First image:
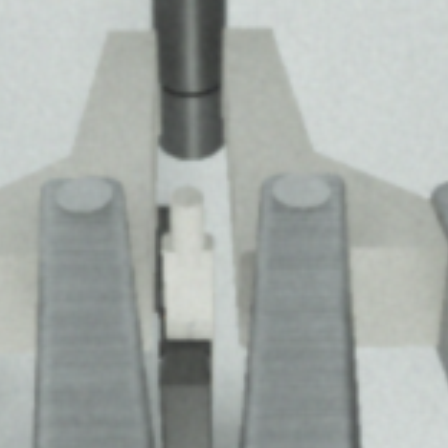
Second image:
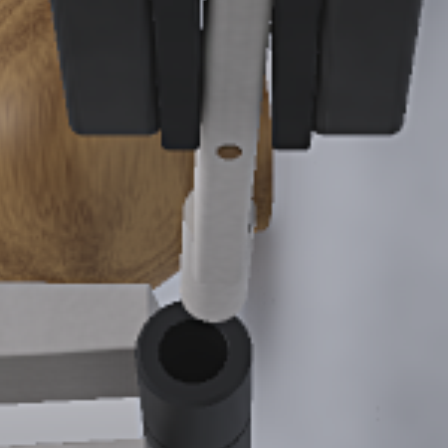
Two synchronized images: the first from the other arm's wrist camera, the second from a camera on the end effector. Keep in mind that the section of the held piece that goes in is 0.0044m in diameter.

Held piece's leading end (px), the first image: (187, 196)
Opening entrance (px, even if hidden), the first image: (191, 139)
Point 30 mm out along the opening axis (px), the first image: (194, 301)
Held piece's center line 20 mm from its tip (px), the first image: (189, 293)
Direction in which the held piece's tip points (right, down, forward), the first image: [-0.02, -0.76, -0.65]
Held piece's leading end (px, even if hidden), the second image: (213, 295)
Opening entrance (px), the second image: (193, 350)
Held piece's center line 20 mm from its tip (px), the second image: (224, 149)
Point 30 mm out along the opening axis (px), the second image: (183, 150)
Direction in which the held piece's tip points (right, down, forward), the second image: [-0.04, 0.50, 0.87]
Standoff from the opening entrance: 11.2 mm
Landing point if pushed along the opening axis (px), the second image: (214, 359)
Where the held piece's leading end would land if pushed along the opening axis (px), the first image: (185, 131)
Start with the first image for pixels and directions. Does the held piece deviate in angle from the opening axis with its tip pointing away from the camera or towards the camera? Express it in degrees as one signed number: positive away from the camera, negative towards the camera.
-3
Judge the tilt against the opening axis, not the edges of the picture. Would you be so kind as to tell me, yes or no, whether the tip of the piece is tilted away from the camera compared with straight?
No
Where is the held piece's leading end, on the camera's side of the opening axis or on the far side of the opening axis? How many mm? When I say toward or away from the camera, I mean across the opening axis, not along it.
1.5 mm to the far side
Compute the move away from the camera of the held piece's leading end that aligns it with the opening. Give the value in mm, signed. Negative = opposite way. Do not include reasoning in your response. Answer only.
-1.5
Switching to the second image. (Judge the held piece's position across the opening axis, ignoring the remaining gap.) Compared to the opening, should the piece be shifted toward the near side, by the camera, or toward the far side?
Toward the far side, 0.8 mm.
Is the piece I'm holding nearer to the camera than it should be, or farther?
It's nearer than it should be.
